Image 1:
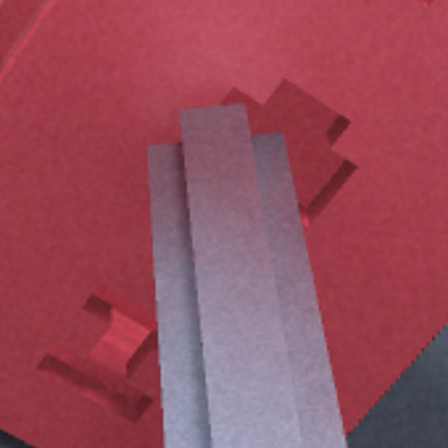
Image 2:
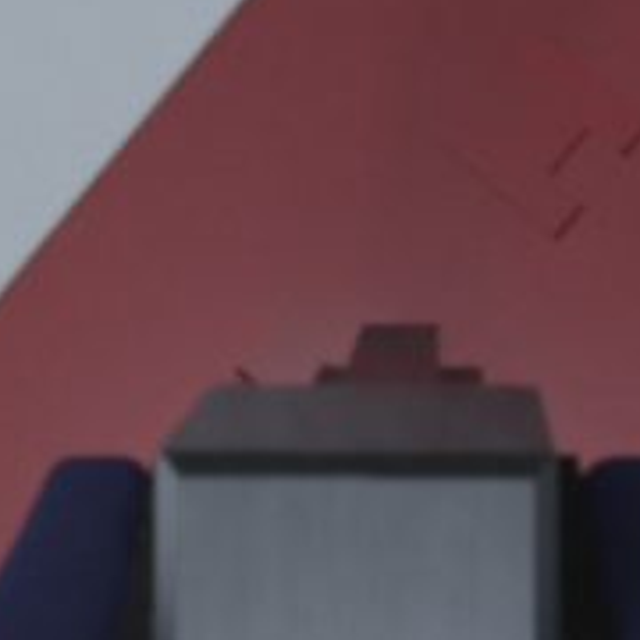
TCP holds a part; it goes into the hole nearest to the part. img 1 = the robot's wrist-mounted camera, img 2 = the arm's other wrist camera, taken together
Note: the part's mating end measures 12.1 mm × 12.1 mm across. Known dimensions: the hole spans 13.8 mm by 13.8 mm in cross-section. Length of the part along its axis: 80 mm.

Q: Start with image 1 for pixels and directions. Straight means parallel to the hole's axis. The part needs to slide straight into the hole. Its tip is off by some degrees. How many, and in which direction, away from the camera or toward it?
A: 2 degrees, toward the camera.

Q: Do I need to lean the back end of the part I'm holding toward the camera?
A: Yes.

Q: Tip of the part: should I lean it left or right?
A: Right.

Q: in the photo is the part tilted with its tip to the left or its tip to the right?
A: left

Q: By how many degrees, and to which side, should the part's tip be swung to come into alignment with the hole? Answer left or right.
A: 2 degrees, right

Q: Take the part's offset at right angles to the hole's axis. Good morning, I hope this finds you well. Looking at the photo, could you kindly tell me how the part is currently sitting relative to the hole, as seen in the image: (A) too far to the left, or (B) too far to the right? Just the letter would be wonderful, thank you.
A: A

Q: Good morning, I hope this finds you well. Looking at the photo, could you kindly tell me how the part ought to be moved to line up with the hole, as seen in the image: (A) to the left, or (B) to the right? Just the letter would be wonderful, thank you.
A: B
